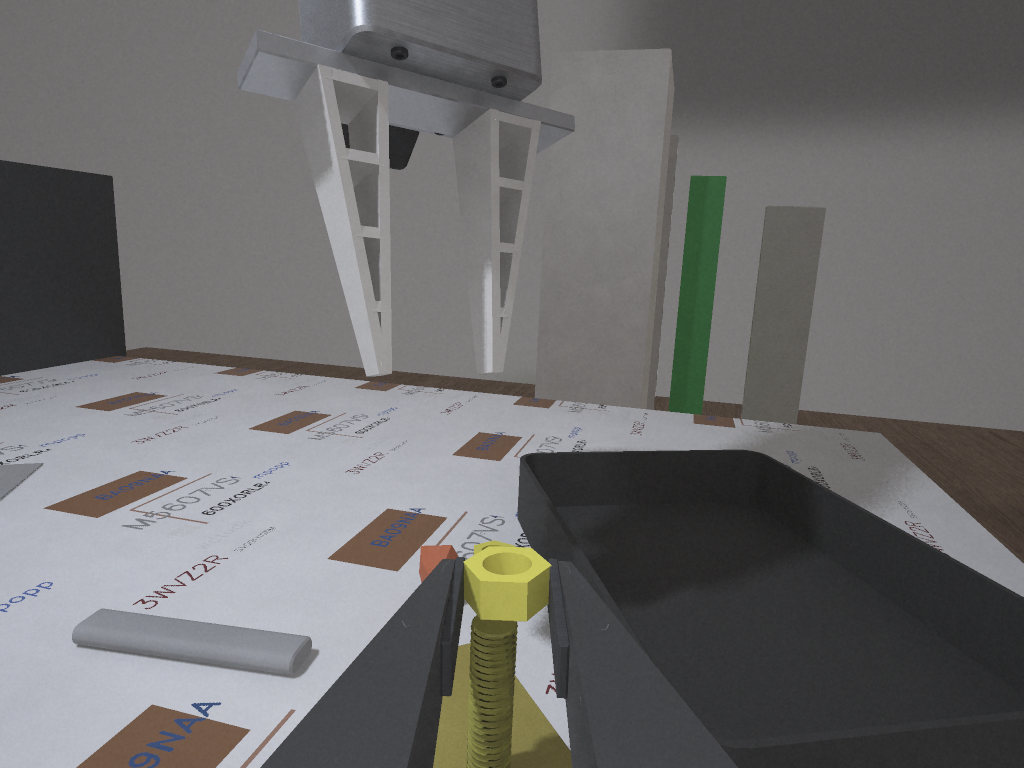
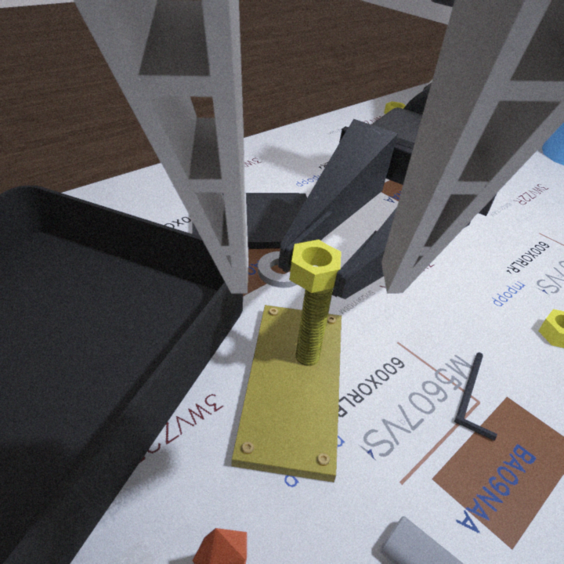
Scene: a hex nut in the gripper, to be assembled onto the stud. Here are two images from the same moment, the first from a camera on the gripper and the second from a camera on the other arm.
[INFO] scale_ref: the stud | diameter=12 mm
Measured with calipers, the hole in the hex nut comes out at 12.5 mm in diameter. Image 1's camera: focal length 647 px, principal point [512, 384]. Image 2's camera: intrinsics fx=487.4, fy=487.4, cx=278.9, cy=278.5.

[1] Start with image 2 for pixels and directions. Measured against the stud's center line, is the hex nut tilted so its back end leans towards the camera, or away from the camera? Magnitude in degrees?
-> 2° towards
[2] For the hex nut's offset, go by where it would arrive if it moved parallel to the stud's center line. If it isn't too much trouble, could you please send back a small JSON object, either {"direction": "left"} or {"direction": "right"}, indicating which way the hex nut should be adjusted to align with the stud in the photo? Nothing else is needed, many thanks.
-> {"direction": "right"}
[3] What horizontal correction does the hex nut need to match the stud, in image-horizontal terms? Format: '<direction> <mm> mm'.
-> right 3.4 mm
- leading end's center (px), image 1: [507, 600]
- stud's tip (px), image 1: [494, 622]
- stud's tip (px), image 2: [319, 285]
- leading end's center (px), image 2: [313, 275]
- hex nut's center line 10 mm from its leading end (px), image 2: [316, 256]
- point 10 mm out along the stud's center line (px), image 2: [322, 266]
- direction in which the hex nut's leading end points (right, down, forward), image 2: [-0.10, 0.73, 0.67]
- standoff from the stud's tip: 5.0 mm
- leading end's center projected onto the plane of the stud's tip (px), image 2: [311, 284]
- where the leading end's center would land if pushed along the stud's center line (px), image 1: [506, 618]
